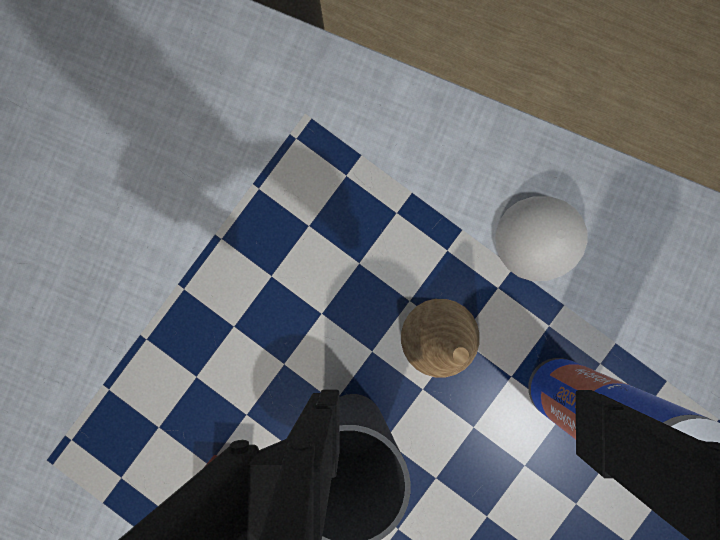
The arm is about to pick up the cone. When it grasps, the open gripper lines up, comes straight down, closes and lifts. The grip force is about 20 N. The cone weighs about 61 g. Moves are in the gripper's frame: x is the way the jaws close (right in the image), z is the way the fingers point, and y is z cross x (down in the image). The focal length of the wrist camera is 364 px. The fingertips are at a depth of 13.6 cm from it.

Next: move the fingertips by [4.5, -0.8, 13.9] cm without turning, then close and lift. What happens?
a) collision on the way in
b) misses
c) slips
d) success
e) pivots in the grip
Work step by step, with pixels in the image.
Open fingertips: [410, 336] and [527, 336]
Their height above the table: 4.6 cm
Way in: clear.
The fingers overlap it by 2.1 cm from their tips.
Width at the pads: 2.8 cm
Once gripped, the pads press on it about 25° from head-on.
Weight: about 61 g
Center of mass: [445, 342], 0.6 cm horizontally from the middle of where it's gripped
The pads can hold that.
Answer: d

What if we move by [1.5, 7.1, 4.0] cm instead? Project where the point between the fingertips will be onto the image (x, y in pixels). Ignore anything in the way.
[468, 536]

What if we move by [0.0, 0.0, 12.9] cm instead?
[411, 349]

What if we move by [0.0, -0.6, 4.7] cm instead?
[432, 371]

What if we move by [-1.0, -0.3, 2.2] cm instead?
[421, 394]

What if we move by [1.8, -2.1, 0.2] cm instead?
[503, 365]

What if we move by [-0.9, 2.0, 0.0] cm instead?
[432, 476]

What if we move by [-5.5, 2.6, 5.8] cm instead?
[325, 425]
